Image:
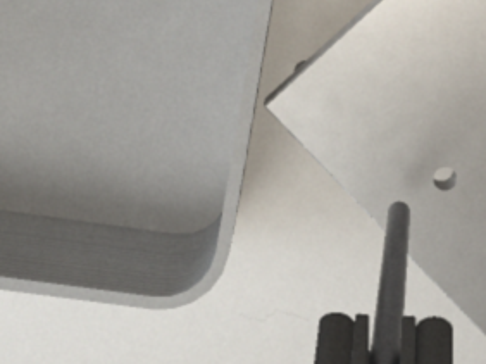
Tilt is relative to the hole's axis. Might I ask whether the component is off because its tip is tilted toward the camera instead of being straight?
No

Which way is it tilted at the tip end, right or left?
right

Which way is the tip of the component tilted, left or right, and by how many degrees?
Right, 6.0 degrees

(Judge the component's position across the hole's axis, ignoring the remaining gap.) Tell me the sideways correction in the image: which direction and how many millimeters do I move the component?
Right, 10.2 mm
